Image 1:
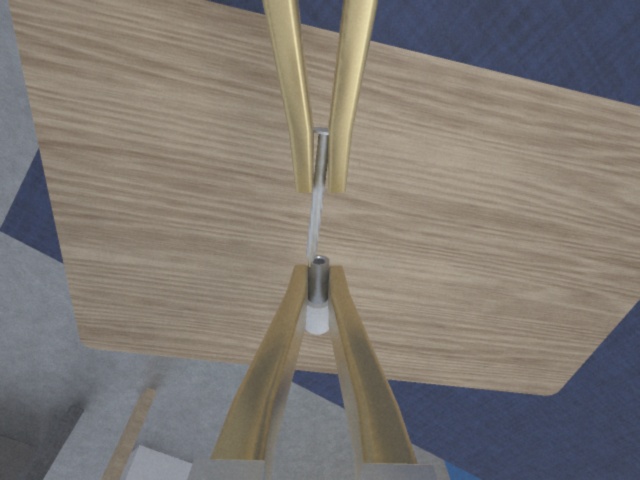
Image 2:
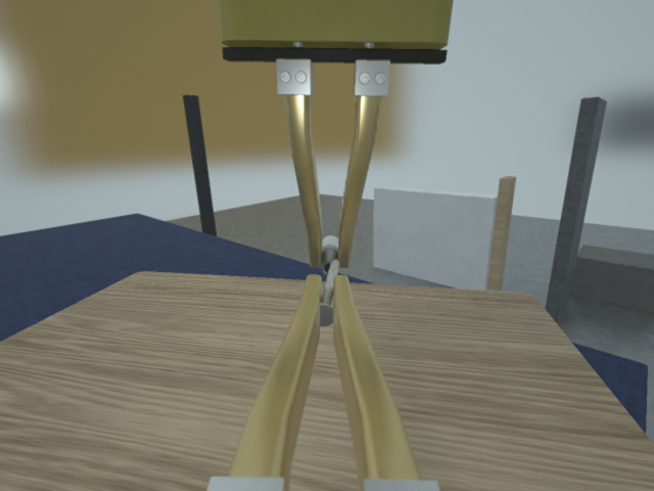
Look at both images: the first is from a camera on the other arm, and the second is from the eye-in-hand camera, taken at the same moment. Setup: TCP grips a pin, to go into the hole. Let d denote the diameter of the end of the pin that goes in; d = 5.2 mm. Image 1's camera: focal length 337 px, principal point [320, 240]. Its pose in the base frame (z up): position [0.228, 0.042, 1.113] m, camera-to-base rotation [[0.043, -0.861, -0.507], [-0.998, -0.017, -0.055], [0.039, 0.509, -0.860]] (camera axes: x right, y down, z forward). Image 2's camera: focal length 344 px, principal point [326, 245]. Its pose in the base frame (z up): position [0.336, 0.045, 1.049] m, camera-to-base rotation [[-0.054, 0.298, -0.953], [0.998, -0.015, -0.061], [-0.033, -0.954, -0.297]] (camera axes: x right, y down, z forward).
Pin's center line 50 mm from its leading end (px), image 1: [321, 167]
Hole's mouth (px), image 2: [329, 269]
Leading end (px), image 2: [336, 259]
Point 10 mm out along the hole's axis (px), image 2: [328, 276]
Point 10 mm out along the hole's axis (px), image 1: [319, 242]
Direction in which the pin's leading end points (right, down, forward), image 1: [-0.11, 0.88, 0.45]
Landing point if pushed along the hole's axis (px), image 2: [336, 259]
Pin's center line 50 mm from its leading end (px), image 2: [326, 298]

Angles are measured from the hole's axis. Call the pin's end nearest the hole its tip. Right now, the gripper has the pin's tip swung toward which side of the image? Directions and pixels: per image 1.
Left
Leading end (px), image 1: [309, 266]
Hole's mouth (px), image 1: [318, 260]
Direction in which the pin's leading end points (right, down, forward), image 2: [0.12, -0.35, 0.93]

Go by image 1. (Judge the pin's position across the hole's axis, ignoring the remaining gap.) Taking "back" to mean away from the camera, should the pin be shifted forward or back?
back

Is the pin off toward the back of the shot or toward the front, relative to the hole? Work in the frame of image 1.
Toward the front
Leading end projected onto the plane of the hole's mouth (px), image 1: [309, 266]
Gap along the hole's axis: 0.2 mm

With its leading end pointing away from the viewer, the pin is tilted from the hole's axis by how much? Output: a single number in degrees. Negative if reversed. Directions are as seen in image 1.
+1

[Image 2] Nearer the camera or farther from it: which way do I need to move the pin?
Farther from it.
